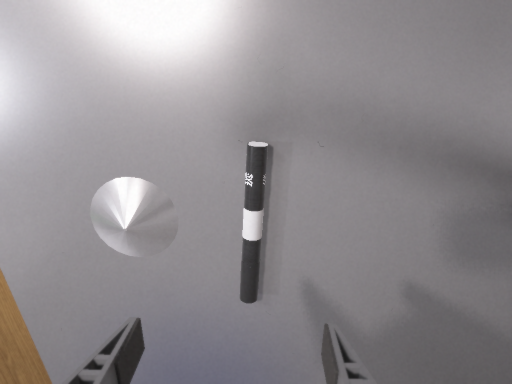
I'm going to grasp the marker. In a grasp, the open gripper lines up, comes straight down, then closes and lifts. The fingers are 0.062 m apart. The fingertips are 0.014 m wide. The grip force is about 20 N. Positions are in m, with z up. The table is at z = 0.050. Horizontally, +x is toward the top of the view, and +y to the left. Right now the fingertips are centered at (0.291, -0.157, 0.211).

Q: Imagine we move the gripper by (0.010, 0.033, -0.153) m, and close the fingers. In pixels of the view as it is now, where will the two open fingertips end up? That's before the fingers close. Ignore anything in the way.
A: (168, 171) and (248, 172)

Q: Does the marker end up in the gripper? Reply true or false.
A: false
